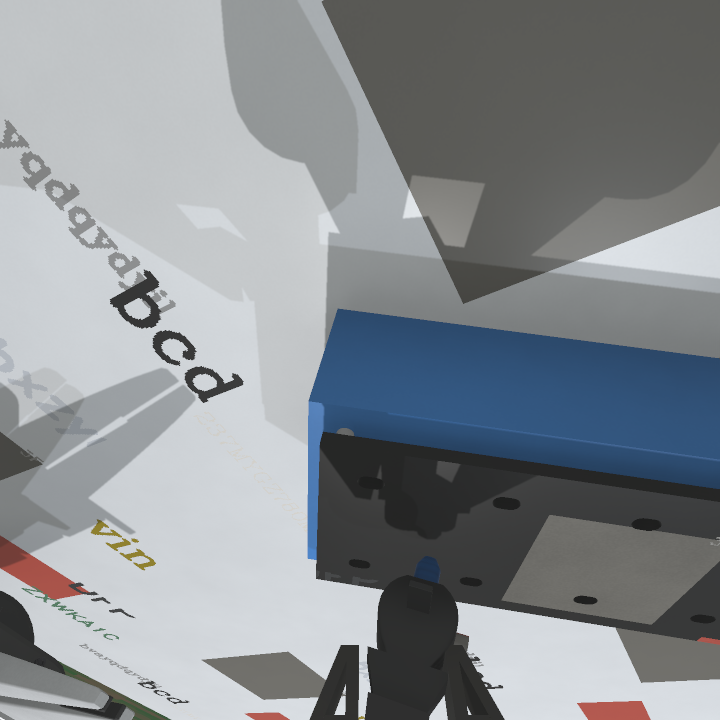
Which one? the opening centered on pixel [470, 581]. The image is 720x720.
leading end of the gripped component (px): [430, 559]
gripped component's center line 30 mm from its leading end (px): [407, 665]
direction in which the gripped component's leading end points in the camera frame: [0.30, -0.48, 0.82]
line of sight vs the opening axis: 62°
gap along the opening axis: 5 mm
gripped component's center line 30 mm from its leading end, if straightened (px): [429, 677]
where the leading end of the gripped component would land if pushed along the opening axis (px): [430, 542]
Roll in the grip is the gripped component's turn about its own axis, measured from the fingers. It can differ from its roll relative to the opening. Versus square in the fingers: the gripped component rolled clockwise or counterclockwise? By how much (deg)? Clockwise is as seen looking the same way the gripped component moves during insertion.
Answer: 0°
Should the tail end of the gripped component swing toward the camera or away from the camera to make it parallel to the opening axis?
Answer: away
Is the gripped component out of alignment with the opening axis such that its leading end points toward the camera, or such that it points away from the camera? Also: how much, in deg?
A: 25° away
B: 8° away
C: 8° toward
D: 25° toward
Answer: B
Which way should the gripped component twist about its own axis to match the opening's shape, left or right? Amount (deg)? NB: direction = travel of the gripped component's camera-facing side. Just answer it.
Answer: right, 6°
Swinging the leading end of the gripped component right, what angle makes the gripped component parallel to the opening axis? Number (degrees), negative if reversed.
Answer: -9
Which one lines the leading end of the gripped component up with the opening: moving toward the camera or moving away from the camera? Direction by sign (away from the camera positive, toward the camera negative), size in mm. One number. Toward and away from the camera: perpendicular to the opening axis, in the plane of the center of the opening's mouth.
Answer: +22
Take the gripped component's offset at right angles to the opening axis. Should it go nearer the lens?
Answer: No
